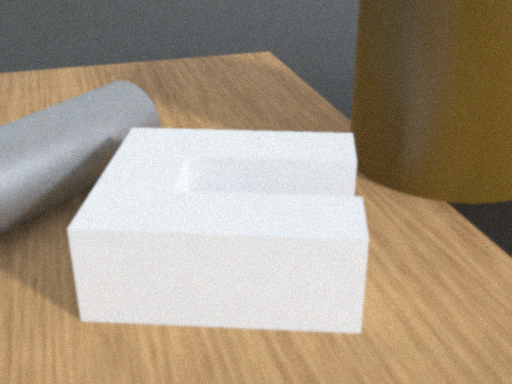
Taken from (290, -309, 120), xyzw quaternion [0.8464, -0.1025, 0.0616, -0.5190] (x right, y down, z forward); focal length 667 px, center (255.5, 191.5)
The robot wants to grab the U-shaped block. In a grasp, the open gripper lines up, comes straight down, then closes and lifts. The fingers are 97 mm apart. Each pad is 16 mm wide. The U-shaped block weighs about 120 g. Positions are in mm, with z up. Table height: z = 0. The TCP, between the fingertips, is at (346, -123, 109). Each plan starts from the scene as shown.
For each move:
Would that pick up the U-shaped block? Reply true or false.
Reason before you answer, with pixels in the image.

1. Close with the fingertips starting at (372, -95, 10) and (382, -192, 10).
Open fingertips: (333, 178) and (498, 333)
Their height above the table: 10 mm
Way in: clear.
The fingers overlap it by 21 mm from their tips.
They meet a corner or a slope.
That's too steep for friction to hold.
Answer: false

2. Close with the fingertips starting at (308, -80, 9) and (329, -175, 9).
Open fingertips: (159, 180) and (279, 326)
Their height above the table: 9 mm
Way in: a finger hits the U-shaped block at (132, 130).
Answer: false

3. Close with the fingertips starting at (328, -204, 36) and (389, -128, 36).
Open fingertips: (313, 311) and (420, 144)
Their height above the table: 36 mm
Way in: clear.
Between the pads: nothing. They close 5 mm short of it.
Answer: false
